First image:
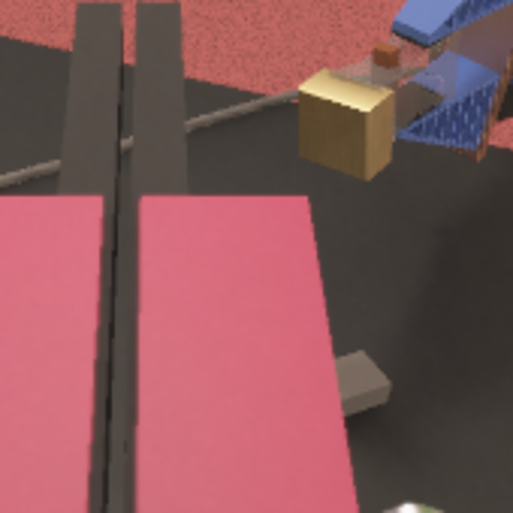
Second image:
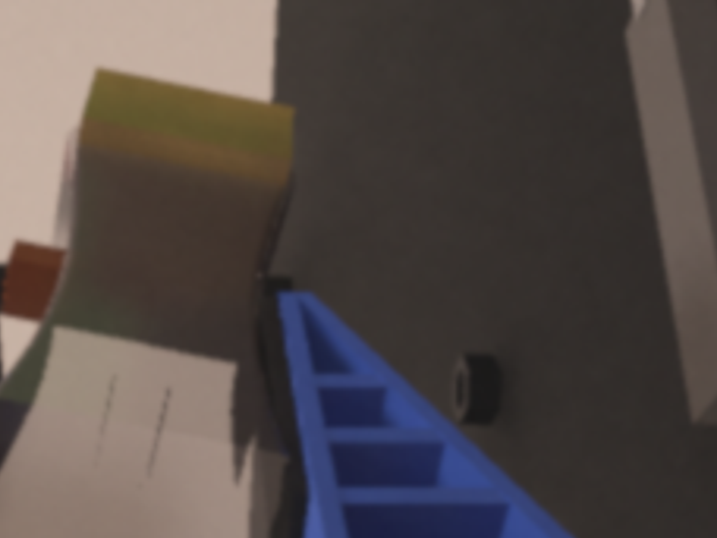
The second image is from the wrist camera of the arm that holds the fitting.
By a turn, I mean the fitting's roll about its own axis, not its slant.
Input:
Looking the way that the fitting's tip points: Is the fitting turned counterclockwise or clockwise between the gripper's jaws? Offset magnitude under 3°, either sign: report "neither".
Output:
clockwise
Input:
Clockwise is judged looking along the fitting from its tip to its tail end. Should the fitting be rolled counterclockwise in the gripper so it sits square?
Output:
no
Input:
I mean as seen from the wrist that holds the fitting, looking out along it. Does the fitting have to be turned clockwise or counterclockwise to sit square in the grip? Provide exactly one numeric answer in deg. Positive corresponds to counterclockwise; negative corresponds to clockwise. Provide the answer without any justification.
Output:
9.4
